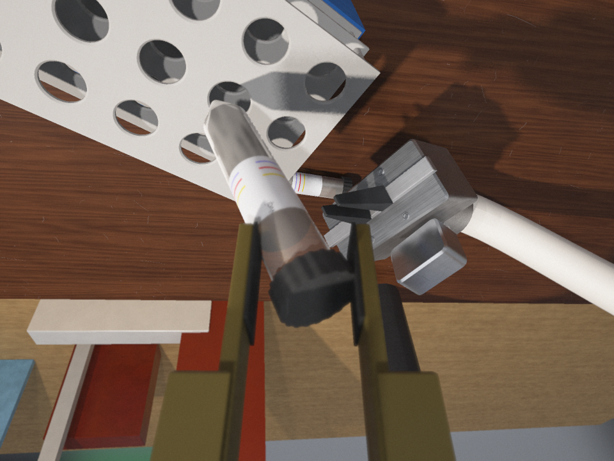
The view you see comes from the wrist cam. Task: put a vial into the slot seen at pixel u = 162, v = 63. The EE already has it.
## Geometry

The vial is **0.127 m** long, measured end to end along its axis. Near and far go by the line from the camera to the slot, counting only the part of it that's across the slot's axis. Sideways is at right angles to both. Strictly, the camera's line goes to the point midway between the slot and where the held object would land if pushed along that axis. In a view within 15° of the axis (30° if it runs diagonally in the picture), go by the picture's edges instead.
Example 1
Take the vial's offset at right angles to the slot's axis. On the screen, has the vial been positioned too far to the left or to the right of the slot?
It has been positioned too far to the right.

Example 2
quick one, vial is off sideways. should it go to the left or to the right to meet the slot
to the left

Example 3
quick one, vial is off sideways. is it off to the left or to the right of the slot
to the right

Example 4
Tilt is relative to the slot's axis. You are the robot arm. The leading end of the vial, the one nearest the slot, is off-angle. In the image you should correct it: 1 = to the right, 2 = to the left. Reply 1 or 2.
1

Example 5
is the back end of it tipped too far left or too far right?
right

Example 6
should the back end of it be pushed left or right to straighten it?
left

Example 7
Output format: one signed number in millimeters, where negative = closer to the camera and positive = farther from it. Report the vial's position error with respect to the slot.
1.5
